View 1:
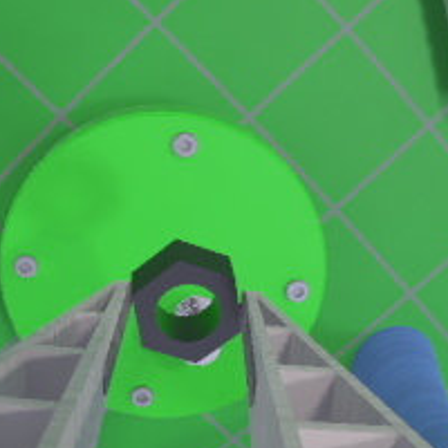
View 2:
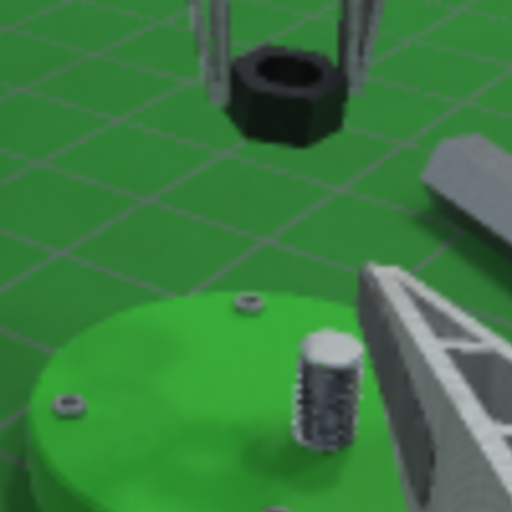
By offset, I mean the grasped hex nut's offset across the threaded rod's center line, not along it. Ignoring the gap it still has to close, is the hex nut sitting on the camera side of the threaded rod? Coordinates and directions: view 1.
Yes

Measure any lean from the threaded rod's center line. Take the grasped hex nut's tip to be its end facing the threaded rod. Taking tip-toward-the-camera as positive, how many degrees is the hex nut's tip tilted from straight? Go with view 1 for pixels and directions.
5 degrees

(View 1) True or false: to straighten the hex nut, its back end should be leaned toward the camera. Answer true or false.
true

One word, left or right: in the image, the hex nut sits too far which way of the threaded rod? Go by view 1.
left

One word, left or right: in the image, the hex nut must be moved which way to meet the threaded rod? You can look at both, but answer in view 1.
right
